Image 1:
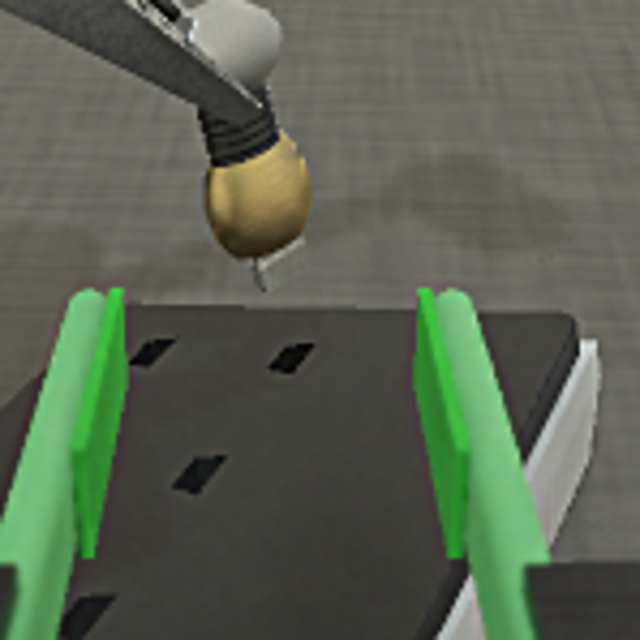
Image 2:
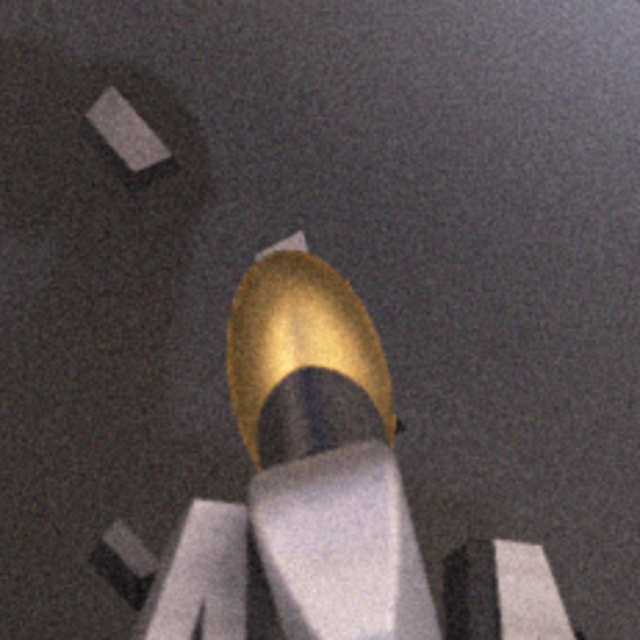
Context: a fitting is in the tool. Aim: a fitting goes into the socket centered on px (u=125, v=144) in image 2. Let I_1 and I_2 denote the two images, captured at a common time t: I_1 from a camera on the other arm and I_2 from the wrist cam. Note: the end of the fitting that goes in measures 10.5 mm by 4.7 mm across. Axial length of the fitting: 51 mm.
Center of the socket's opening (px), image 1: (290, 357)
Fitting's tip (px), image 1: (280, 277)
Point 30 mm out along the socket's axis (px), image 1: (257, 214)
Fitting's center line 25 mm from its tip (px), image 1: (245, 148)
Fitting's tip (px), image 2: (289, 285)
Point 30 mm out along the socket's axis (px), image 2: (105, 264)
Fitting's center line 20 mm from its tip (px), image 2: (315, 408)
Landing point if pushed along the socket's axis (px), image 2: (279, 186)
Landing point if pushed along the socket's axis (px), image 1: (307, 398)
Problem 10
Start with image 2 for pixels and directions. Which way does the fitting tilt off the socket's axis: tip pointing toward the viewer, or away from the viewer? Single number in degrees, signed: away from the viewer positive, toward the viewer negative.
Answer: -3
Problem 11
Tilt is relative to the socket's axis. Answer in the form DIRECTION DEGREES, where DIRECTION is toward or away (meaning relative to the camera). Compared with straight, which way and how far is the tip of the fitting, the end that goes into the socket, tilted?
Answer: toward 3
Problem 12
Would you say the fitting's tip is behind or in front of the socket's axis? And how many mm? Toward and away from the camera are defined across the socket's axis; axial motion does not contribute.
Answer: Behind, 4 mm
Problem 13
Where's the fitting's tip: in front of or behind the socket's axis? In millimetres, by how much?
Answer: Behind, 4 mm
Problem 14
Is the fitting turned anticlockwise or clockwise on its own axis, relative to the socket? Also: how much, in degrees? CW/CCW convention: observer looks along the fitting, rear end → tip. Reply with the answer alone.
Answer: Clockwise, 24°
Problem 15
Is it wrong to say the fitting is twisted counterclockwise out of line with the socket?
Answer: Yes
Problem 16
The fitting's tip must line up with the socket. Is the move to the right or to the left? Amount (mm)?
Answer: Left, 16 mm
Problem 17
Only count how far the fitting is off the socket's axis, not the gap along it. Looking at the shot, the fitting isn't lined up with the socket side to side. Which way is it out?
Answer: Right
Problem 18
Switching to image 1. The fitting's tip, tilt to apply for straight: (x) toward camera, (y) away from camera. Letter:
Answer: x
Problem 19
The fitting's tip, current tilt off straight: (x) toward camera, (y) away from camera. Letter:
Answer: y
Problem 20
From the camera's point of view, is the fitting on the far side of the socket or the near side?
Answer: The near side
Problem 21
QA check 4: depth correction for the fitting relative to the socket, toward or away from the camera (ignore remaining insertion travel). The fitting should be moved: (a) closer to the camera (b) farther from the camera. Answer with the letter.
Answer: b
